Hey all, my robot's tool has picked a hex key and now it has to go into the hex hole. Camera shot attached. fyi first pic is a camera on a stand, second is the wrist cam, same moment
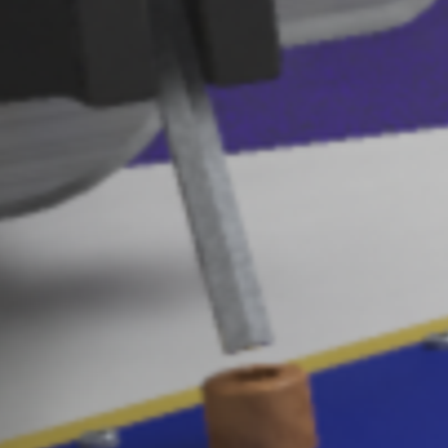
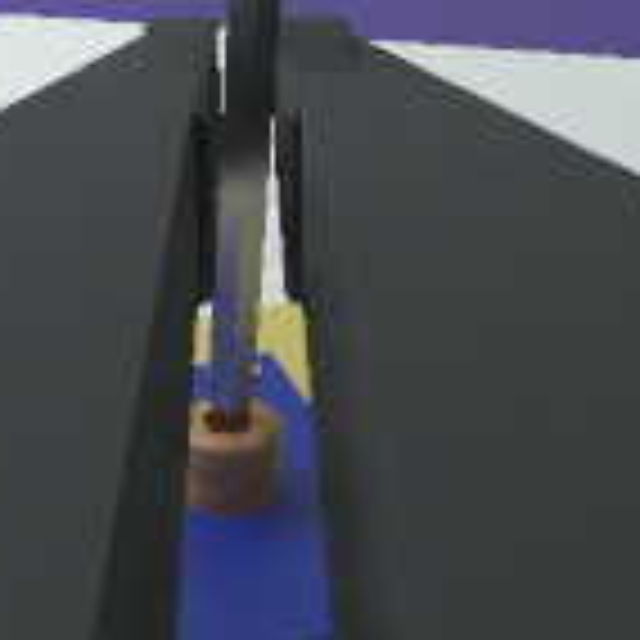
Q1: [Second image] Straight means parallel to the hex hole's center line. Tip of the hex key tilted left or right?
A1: Left
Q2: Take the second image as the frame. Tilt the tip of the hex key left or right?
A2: Right
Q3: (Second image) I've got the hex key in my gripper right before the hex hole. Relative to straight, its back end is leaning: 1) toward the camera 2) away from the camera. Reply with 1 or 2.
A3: 1
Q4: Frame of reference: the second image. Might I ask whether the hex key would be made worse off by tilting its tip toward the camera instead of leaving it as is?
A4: No
